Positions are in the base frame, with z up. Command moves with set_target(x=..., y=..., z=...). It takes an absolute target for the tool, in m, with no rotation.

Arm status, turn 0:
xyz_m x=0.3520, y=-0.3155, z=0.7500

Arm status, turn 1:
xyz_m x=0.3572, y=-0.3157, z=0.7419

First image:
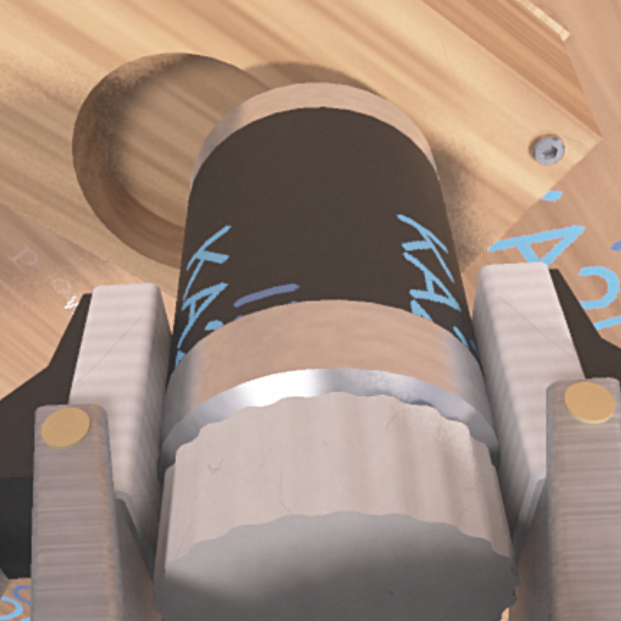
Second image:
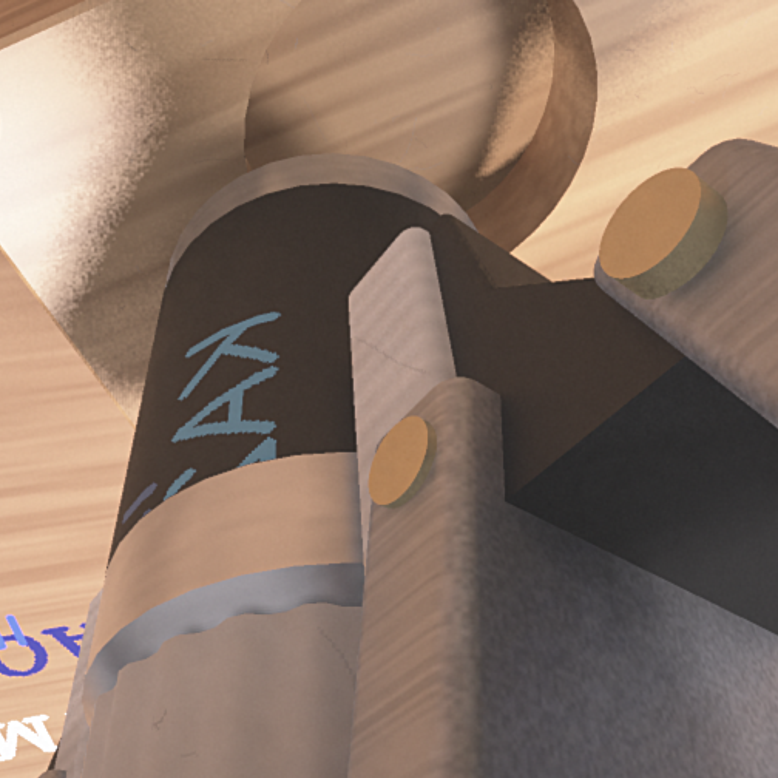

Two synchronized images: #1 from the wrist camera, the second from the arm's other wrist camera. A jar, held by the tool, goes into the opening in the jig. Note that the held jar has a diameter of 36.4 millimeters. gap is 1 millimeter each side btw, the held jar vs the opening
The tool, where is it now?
x=0.3572, y=-0.3157, z=0.7419

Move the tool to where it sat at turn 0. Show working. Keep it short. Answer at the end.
Now at x=0.3572, y=-0.3157, z=0.7419
Move by x=-0.0052, y=0.0002, z=0.0081
x: 0.3572 - 0.0052 = 0.3520
y: -0.3157 + 0.0002 = -0.3155
z: 0.7419 + 0.0081 = 0.7500
So: set_target(x=0.3520, y=-0.3155, z=0.7500)

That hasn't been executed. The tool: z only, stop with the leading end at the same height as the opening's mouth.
set_target(x=0.3572, y=-0.3157, z=0.7381)
